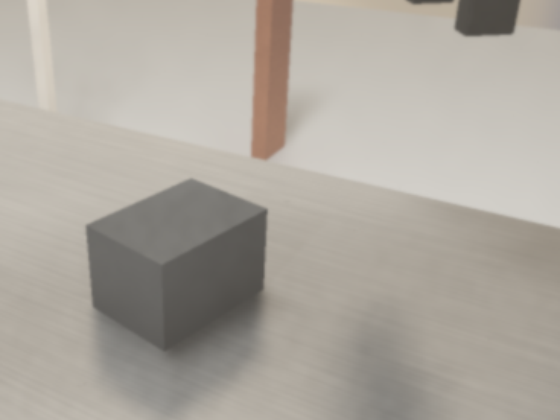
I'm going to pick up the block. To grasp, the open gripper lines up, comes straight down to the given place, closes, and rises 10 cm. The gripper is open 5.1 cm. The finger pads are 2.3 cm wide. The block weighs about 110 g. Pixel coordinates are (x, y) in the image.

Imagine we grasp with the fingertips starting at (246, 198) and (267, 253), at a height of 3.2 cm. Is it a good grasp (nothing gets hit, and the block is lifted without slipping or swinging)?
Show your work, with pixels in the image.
Way in: clear.
The fingers overlap it by 0.9 cm from their tips.
They meet a corner or a slope.
That's too steep for friction to hold.
Answer: No.
